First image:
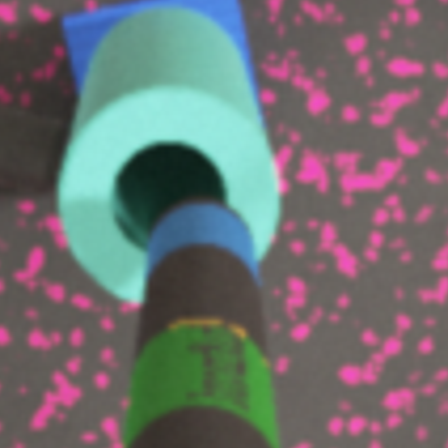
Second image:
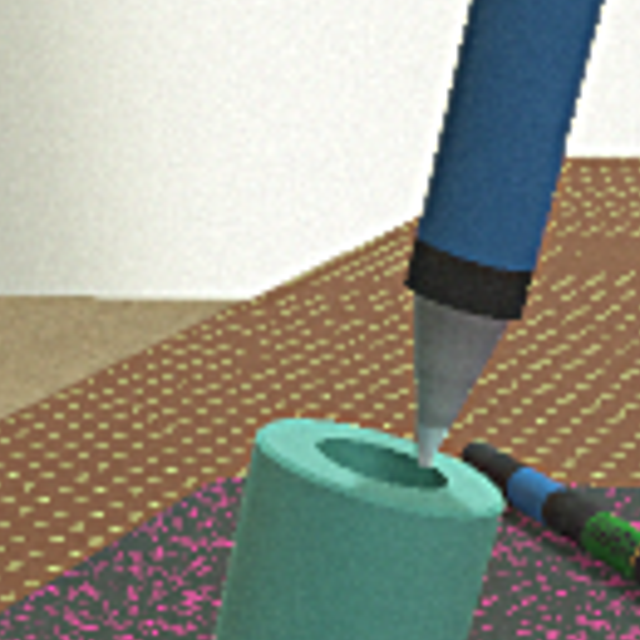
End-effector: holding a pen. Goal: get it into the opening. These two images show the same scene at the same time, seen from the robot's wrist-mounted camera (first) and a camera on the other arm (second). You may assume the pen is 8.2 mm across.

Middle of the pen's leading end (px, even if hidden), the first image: (201, 228)
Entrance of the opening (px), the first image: (169, 199)
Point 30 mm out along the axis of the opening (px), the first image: (170, 265)
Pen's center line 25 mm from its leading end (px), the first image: (201, 284)
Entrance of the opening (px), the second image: (382, 463)
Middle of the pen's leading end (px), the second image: (422, 464)
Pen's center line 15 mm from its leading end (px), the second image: (478, 240)
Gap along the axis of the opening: 0.2 mm
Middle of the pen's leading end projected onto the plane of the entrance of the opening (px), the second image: (422, 466)
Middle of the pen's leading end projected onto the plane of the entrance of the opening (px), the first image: (201, 228)
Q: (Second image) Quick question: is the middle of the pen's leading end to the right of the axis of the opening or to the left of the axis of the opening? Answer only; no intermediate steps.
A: Right
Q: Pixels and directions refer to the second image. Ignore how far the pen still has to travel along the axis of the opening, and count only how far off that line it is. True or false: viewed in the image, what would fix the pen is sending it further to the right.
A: False
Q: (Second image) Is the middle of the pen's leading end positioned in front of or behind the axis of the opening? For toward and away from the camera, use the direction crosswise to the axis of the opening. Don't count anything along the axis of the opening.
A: Behind
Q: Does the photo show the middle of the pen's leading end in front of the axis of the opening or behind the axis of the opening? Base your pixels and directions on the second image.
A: Behind
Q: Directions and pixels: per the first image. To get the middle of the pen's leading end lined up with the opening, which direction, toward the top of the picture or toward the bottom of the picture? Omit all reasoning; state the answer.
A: Up
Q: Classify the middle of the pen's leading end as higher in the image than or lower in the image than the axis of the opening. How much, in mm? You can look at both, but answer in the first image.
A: Lower, 2.3 mm
